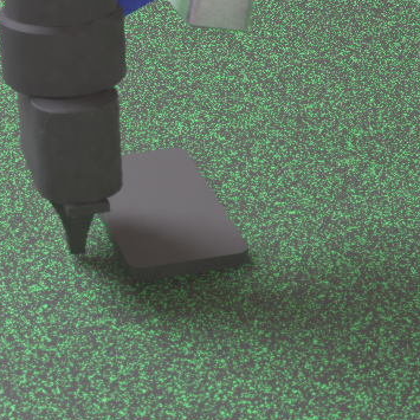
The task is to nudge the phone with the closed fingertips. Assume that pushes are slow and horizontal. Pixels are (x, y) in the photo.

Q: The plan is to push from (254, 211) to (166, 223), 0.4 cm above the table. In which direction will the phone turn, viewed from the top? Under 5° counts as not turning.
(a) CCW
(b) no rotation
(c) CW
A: c

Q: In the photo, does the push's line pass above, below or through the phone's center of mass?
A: Below it

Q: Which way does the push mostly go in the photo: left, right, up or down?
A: left
